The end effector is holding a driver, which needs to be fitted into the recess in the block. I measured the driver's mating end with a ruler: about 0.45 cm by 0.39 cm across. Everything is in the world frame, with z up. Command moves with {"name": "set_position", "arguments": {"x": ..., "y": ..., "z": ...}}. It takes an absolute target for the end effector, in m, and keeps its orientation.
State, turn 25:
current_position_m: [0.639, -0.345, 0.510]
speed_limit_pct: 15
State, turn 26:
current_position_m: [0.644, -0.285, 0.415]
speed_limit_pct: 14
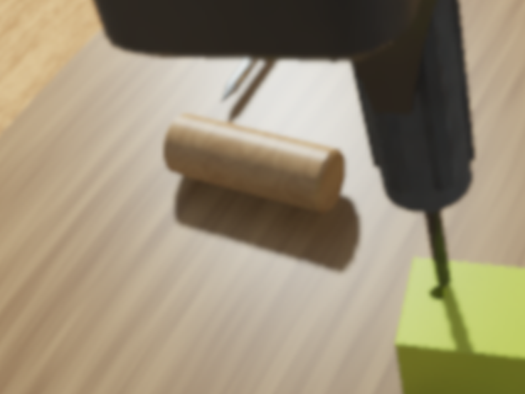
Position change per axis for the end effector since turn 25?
[0.005, 0.060, -0.095]

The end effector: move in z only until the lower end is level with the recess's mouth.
{"name": "set_position", "arguments": {"x": 0.644, "y": -0.285, "z": 0.414}}
